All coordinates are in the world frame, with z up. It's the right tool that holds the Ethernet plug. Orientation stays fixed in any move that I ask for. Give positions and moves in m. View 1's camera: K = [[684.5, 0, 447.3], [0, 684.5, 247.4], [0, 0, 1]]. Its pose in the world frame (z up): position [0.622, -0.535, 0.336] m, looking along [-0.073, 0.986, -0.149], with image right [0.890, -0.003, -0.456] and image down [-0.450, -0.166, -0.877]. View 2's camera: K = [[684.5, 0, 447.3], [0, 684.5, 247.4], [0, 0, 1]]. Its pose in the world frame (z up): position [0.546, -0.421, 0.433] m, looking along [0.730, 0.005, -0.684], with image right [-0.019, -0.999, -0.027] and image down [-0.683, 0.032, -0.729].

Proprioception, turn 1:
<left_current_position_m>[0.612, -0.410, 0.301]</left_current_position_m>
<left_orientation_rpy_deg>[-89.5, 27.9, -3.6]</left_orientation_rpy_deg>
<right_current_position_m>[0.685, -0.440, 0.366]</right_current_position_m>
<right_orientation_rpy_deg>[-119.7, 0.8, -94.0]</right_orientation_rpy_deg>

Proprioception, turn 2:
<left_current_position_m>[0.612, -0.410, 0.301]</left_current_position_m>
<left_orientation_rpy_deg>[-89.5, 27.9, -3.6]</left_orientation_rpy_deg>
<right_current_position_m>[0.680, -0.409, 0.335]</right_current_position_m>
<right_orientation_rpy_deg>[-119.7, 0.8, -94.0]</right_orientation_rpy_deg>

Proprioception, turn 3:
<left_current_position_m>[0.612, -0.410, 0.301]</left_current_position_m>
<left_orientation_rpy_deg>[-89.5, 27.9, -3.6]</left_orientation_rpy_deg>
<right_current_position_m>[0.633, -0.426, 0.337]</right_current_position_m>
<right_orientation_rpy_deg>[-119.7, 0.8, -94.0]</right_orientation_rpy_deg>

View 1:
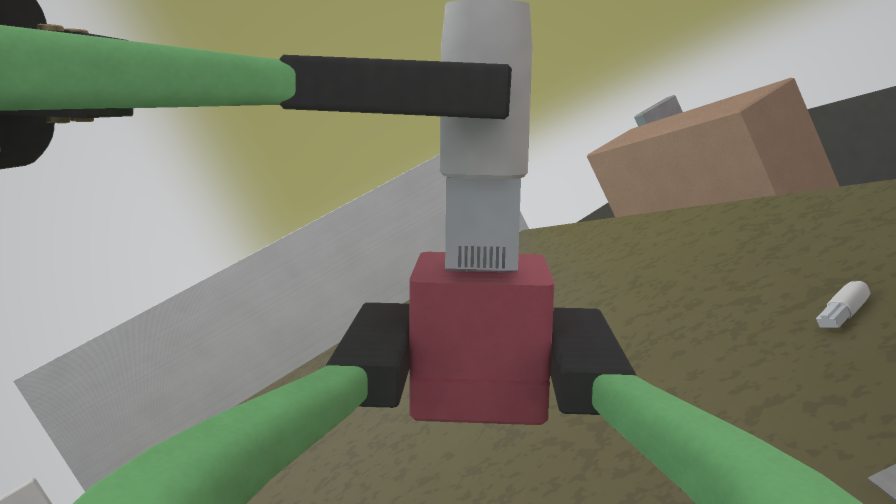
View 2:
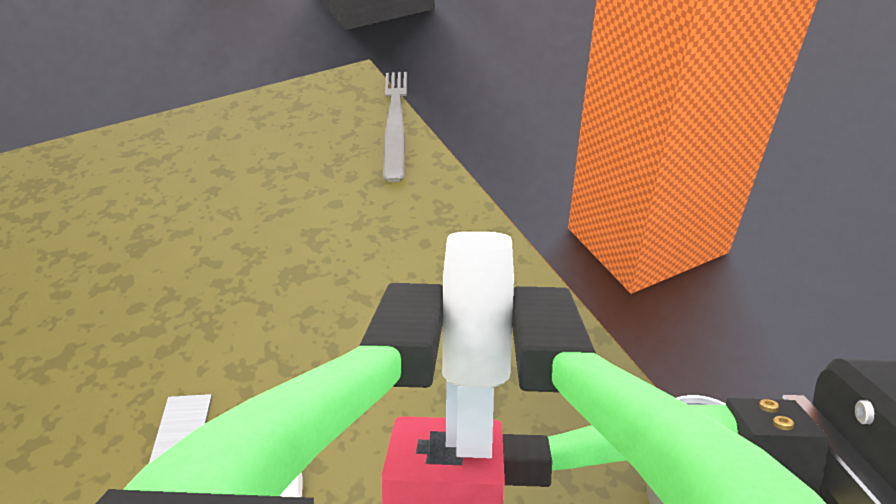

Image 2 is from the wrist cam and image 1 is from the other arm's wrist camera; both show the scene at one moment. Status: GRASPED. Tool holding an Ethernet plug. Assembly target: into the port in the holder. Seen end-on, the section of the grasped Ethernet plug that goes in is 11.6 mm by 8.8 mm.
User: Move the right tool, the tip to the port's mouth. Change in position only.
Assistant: [0.000, 0.006, -0.001]
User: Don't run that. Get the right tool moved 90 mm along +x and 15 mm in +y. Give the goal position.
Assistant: [0.723, -0.411, 0.337]
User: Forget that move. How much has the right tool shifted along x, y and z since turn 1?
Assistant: [-0.052, 0.014, -0.029]
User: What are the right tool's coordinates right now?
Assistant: [0.633, -0.426, 0.337]
